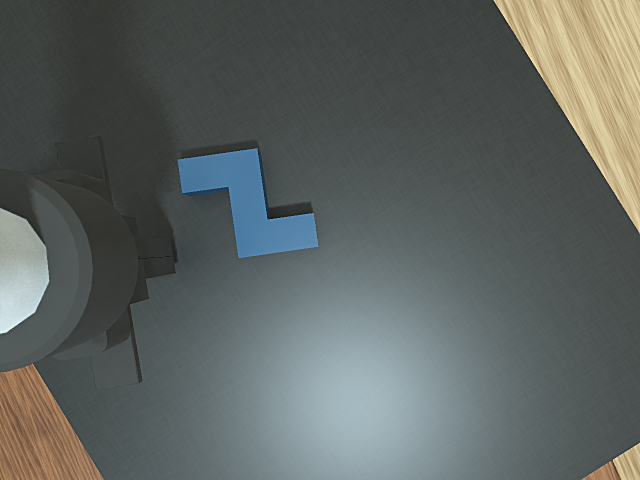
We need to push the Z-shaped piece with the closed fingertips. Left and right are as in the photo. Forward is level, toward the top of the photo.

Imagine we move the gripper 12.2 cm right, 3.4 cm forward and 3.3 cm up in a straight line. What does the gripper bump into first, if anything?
Nothing
